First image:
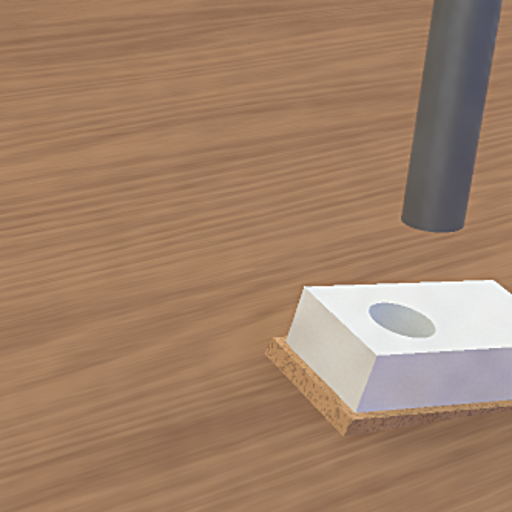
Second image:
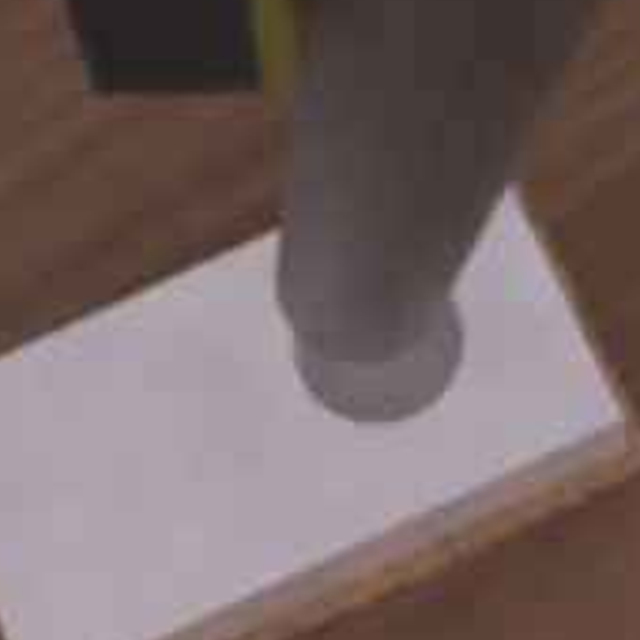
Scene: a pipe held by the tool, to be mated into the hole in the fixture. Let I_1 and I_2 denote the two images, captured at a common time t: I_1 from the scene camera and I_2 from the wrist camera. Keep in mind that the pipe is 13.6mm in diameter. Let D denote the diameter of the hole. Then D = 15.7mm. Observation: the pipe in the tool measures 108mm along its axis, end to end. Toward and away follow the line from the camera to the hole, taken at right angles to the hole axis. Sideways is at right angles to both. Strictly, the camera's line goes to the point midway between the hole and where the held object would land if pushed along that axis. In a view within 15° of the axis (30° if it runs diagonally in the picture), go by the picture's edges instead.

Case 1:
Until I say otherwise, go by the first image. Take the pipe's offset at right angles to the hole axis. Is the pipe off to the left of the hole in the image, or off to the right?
It's off to the left.
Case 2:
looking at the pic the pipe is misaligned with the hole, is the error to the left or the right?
to the left
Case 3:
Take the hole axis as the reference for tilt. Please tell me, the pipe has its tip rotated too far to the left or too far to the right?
Too far to the right.
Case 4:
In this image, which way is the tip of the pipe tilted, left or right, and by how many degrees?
Right, 11.1 degrees
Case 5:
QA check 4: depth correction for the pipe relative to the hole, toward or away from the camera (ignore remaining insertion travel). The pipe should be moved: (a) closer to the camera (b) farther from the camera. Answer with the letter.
a
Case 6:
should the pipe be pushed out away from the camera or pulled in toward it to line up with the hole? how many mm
pulled in toward the camera, 0.9 mm
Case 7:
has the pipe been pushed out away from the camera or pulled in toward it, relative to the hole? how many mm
pushed out away from the camera, 0.9 mm
